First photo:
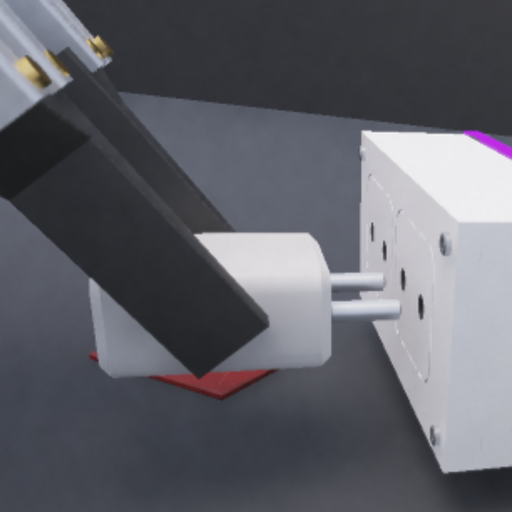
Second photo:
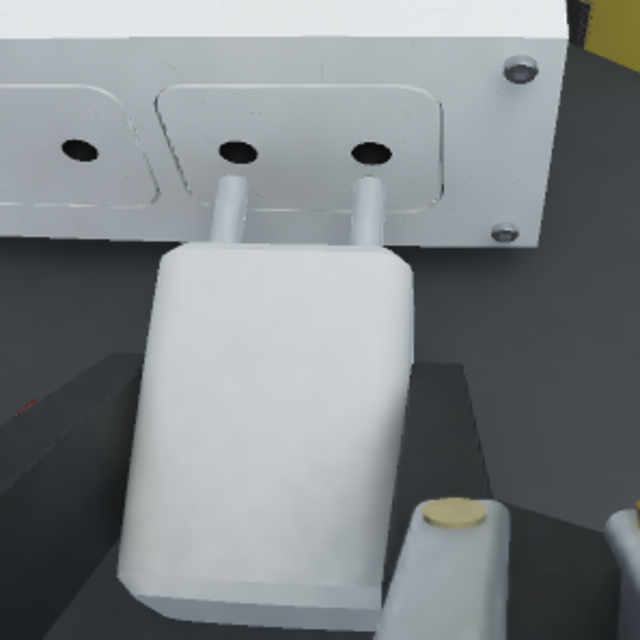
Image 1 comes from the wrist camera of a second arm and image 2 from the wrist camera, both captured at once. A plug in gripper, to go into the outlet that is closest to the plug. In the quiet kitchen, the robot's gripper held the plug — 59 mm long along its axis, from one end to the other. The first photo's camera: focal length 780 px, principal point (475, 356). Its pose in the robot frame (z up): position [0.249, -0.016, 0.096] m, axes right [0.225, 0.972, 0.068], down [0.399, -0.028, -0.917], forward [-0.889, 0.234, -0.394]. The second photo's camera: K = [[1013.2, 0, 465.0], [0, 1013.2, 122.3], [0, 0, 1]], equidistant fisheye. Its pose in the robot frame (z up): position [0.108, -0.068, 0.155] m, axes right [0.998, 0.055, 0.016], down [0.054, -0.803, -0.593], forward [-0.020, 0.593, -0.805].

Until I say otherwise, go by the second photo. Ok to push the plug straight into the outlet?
Yes. It's lined up and straight, so push it straight in.
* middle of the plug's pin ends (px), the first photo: (391, 294)
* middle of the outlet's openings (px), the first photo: (411, 292)
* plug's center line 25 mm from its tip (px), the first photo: (276, 298)
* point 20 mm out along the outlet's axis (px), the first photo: (321, 295)
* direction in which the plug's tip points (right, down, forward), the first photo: [0.96, -0.05, 0.29]
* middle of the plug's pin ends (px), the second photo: (301, 181)
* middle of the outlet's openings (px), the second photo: (304, 153)
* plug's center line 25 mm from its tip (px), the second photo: (285, 348)
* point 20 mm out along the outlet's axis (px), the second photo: (291, 280)
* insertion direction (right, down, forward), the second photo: [0.00, -0.81, 0.59]
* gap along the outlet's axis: 4 mm
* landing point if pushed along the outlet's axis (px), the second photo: (304, 155)
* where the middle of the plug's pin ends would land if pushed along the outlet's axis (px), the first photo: (411, 294)
